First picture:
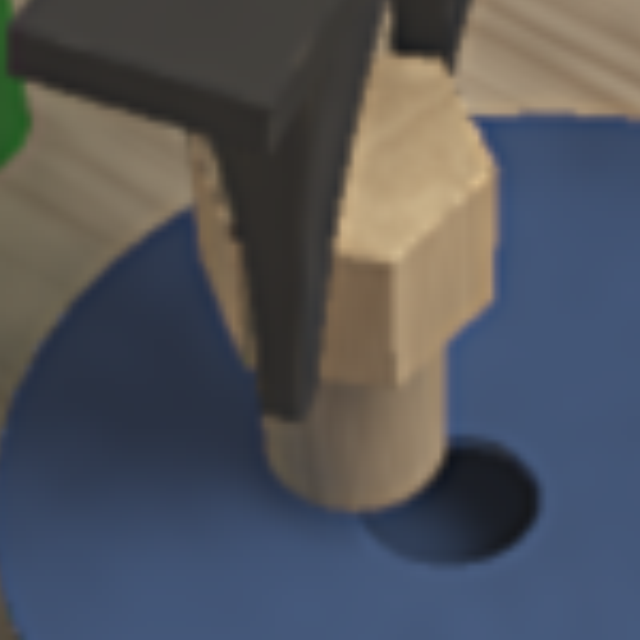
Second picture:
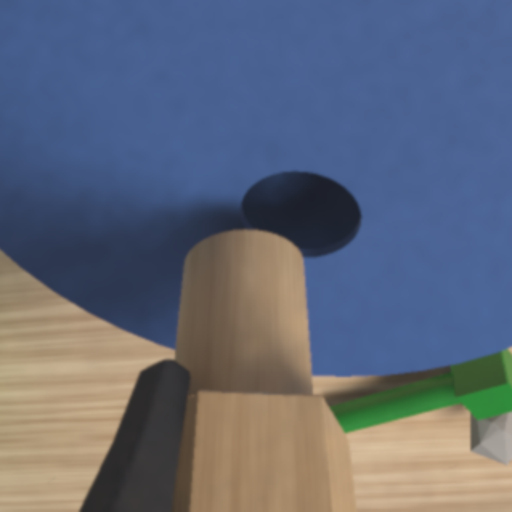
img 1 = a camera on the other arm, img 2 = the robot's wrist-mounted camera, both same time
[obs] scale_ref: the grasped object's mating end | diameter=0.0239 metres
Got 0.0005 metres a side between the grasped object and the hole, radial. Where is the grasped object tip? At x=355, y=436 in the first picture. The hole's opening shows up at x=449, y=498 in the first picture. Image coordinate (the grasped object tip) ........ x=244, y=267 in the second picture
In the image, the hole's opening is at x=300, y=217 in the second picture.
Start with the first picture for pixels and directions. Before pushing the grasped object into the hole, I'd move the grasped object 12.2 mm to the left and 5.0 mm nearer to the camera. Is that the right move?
Not yet. That move goes the wrong way. Tilt the grasped object's rear end 9 degrees further from the camera, pivoting on its tip. Move the grasped object 12.2 mm to the right and 5.0 mm nearer to the camera. Then push it straight in.

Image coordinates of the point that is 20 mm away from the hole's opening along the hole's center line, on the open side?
x=447, y=389

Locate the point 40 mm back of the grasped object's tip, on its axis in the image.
x=344, y=238

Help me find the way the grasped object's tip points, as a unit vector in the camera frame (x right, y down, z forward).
[-0.03, 0.56, 0.83]

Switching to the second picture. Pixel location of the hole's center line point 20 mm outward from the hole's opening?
x=290, y=299

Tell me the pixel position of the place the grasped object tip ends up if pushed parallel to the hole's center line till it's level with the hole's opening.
x=250, y=240

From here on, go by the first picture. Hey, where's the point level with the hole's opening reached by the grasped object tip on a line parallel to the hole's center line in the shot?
x=357, y=475
